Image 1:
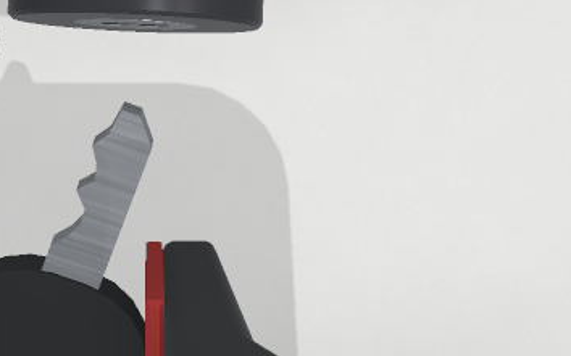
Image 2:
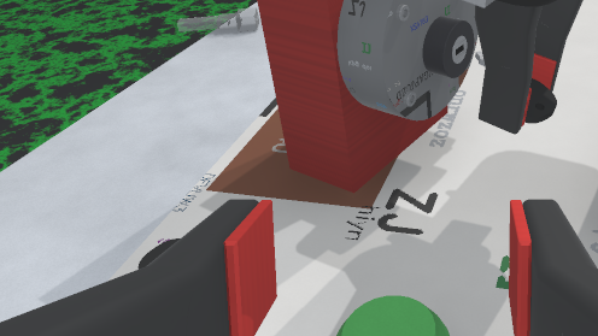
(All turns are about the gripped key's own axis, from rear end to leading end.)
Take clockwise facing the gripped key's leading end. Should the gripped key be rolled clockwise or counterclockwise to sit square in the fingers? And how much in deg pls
Counterclockwise, 4 degrees

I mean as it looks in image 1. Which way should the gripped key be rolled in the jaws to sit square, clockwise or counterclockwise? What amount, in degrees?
Counterclockwise, 4 degrees

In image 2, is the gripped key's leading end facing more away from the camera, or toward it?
Away

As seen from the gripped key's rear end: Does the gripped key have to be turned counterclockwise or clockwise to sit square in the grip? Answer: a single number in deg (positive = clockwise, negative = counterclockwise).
4
